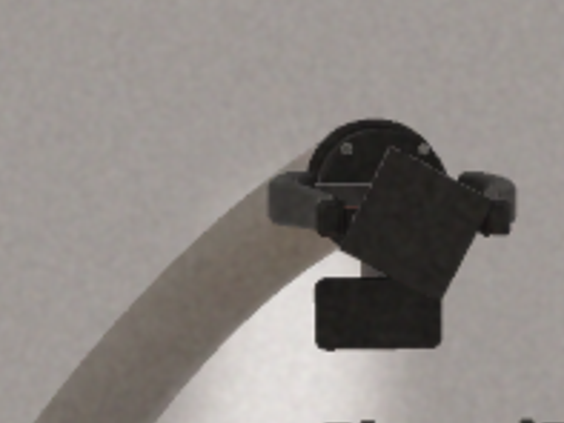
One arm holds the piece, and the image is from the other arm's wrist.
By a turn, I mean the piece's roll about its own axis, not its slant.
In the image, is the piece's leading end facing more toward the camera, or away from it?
toward

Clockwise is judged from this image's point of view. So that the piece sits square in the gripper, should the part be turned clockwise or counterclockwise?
counterclockwise
